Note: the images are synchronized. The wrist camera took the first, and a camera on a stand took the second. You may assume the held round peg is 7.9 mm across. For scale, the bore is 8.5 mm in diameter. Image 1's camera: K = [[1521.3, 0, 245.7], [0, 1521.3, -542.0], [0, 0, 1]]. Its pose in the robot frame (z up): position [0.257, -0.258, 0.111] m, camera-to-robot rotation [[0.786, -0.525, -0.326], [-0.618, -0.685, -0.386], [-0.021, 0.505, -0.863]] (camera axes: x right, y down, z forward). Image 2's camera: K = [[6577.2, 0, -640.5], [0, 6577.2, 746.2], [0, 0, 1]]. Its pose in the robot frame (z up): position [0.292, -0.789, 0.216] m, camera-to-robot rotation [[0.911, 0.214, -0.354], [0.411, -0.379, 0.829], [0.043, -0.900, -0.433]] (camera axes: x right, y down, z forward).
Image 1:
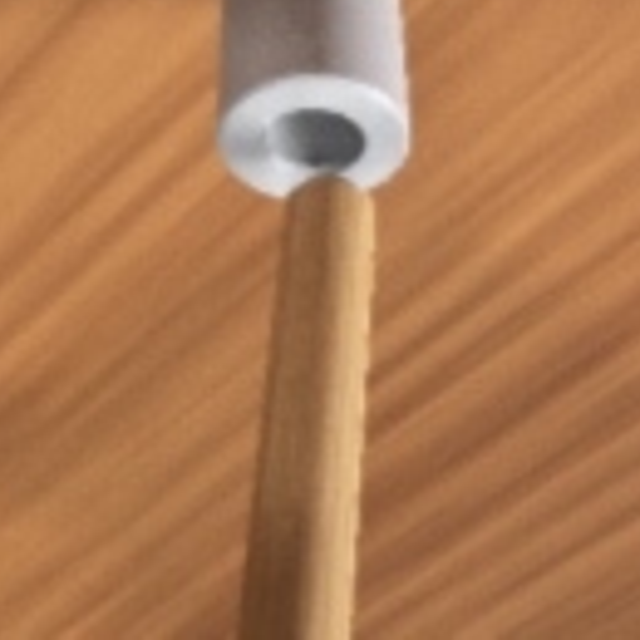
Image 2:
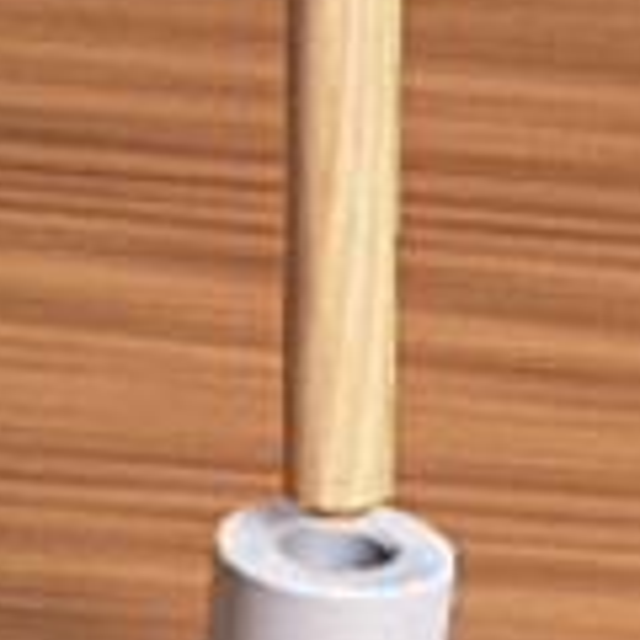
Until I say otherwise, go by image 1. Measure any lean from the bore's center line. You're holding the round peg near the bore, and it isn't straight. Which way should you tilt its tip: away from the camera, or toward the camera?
away
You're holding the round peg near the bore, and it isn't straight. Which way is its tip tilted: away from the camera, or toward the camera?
toward
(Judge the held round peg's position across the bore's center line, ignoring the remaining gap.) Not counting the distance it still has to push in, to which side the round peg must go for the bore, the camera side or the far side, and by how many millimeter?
To the camera side, 1.6 mm.
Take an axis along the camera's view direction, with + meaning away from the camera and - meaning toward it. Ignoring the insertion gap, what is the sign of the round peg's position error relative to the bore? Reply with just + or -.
+
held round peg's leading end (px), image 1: [331, 191]
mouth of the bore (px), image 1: [312, 143]
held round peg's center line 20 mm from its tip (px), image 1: [310, 433]
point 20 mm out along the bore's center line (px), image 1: [316, 370]
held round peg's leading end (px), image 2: [336, 508]
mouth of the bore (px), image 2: [334, 543]
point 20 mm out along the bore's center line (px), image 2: [364, 288]
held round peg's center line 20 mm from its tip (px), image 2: [339, 243]
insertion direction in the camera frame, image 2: [-0.04, 0.90, 0.43]
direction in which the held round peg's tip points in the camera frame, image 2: [0.04, 0.93, 0.36]
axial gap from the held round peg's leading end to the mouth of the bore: 3.7 mm
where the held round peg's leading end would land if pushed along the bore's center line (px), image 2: [331, 555]
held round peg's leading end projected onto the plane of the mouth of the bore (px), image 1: [330, 154]
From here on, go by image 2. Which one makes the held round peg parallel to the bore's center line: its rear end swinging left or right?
right
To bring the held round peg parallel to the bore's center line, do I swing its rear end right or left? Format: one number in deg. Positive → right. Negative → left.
+6
